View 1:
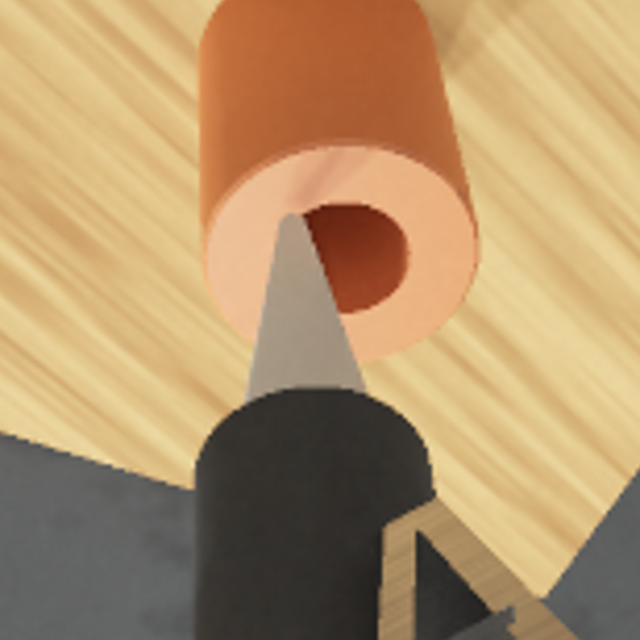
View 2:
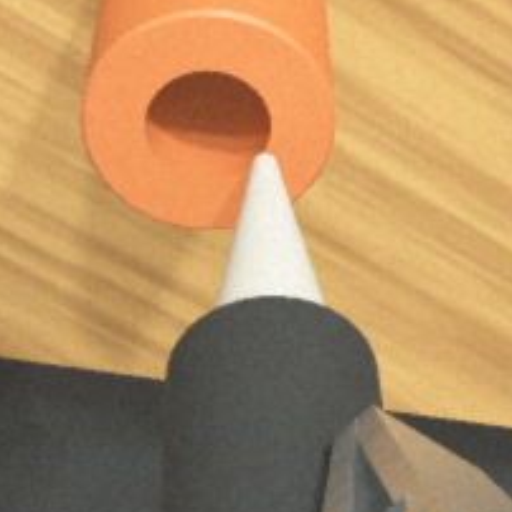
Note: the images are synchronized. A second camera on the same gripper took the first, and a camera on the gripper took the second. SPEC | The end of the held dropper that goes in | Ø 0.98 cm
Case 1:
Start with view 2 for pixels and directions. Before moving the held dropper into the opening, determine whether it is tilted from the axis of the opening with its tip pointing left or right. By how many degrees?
1 degree left

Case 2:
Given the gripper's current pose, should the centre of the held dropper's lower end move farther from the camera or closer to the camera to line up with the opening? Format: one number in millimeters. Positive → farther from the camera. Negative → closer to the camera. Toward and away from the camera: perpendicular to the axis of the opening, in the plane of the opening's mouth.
-2.9

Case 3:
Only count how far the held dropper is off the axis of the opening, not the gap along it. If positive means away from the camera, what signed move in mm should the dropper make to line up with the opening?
-2.9 mm

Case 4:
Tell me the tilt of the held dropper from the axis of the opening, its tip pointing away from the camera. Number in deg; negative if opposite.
-1

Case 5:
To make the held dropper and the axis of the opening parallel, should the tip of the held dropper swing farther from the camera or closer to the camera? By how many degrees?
1 degree farther

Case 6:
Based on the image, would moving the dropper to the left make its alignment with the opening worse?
No

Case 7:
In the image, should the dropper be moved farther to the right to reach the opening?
No
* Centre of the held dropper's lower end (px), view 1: (292, 224)
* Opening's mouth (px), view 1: (341, 259)
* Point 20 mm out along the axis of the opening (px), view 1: (364, 445)
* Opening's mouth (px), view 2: (207, 126)
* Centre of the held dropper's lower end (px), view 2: (264, 164)
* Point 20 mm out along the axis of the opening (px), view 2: (201, 274)
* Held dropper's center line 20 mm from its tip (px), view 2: (269, 319)
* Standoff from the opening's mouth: 1.0 mm
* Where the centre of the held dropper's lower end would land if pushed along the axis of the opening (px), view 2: (264, 157)
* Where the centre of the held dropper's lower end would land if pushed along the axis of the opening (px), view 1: (291, 216)
